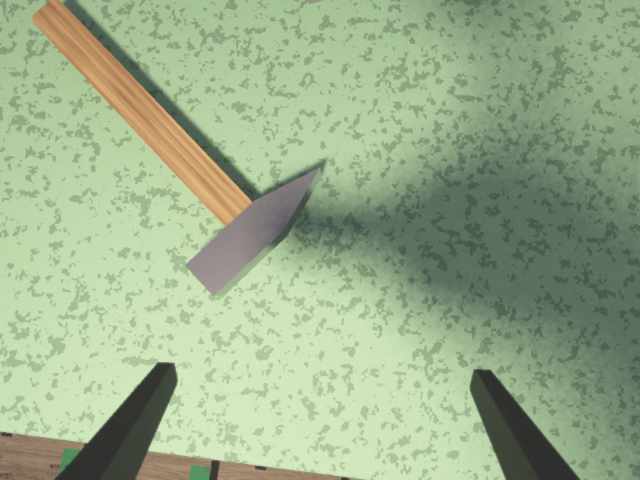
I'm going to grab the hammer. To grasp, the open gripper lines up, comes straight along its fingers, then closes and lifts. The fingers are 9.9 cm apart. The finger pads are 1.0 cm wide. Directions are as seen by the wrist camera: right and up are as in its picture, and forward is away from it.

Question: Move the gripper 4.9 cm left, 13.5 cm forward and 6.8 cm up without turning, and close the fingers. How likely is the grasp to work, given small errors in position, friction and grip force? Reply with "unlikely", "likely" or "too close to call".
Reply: unlikely

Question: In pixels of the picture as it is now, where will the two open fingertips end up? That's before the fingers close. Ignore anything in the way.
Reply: [183, 206] and [322, 208]

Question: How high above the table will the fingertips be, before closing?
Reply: 2.7 cm

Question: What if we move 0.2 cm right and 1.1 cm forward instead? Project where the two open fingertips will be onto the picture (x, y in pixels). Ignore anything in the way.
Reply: [192, 360] and [464, 367]

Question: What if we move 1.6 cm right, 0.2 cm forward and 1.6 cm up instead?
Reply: [224, 324] and [516, 330]

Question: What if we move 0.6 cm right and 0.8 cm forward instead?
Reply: [202, 363] and [479, 369]

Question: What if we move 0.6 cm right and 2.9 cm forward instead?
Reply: [218, 346] and [456, 351]

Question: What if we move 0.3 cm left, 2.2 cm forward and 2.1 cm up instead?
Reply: [191, 298] and [441, 303]

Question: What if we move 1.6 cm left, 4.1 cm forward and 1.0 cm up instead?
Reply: [175, 316] and [396, 321]

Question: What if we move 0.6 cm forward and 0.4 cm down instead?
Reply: [182, 376] and [464, 383]
